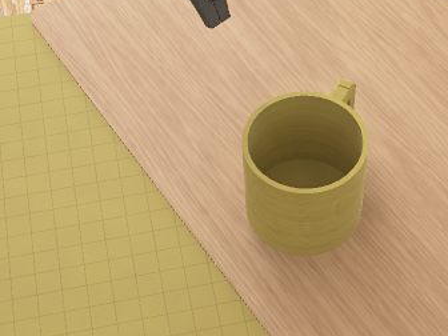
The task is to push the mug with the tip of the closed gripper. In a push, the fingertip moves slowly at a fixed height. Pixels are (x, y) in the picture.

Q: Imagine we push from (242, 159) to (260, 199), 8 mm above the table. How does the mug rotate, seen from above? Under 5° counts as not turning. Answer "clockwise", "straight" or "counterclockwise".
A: counterclockwise
